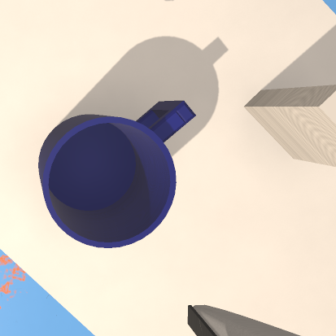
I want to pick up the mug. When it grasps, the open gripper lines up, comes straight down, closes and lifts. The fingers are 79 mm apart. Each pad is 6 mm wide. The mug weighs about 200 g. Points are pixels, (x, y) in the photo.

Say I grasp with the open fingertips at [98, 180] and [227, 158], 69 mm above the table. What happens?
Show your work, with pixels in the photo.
Way in: clear.
The fingers overlap it by 13 mm from their tips.
Width at the pads: 3 mm
Once gripped, the pads press on it head-on.
Weight: about 200 g
Center of mass: [102, 165], 32 mm horizontally from the middle of where it's gripped
The pads can hold that.
Answer: It's held firmly, and lifts cleanly.
